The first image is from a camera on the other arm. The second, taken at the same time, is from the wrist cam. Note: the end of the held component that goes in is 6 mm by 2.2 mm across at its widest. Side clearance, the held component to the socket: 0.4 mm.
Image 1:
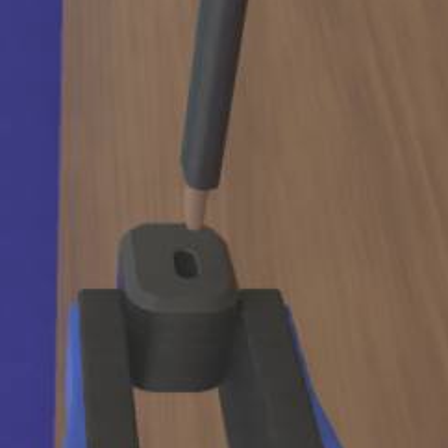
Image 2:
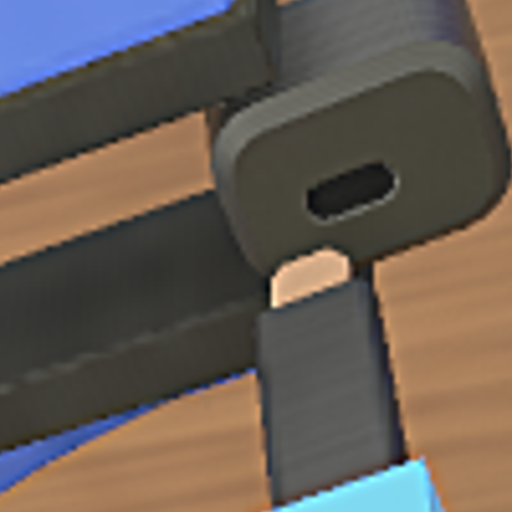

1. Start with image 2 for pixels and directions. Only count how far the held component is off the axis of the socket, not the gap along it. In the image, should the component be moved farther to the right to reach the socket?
Yes
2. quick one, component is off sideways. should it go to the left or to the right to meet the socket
to the right
